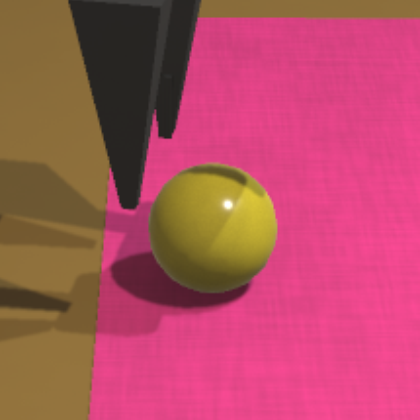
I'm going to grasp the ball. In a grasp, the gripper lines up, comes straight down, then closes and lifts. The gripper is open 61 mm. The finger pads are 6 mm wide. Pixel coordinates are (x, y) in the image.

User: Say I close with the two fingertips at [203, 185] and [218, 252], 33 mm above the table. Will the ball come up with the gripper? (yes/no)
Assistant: yes
